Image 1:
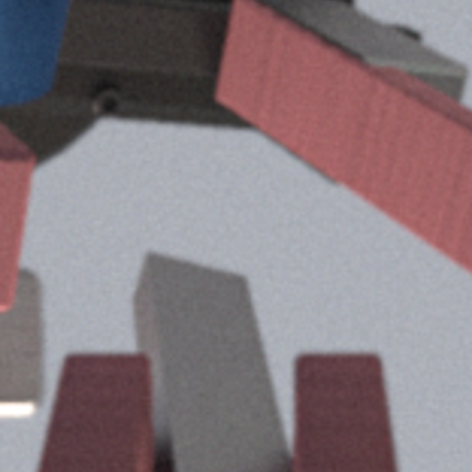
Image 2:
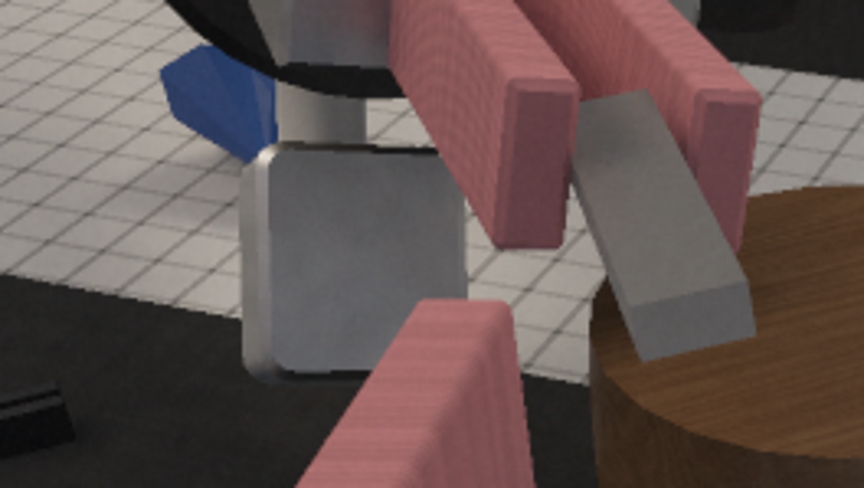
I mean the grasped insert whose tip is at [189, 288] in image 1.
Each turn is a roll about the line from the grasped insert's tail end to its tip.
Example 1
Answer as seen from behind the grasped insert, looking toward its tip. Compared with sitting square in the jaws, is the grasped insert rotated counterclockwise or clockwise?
Clockwise
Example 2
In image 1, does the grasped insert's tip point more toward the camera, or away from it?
Away
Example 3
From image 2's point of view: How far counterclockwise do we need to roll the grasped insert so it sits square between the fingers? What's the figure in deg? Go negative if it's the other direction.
-18
